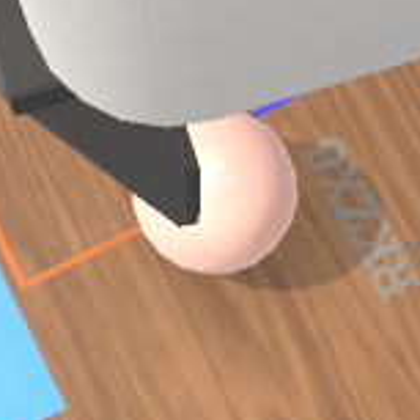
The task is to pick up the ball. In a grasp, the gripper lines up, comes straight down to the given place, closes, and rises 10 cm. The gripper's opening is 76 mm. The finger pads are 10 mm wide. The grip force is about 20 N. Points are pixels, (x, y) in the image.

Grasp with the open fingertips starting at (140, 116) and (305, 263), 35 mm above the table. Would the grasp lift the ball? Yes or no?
Yes
